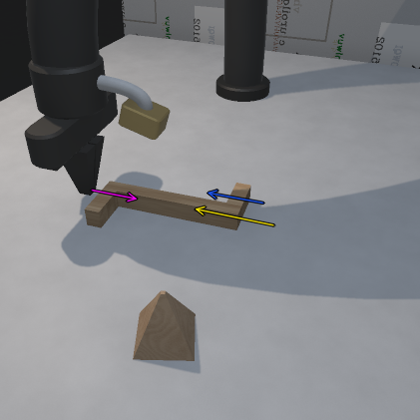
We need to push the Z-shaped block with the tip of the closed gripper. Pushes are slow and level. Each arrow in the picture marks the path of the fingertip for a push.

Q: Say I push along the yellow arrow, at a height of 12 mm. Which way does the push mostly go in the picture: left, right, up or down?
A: left

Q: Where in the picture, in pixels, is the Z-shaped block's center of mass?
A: (170, 204)

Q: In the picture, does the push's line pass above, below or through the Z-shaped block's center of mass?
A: Through it

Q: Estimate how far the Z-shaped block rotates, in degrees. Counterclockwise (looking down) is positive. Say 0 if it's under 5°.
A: 0
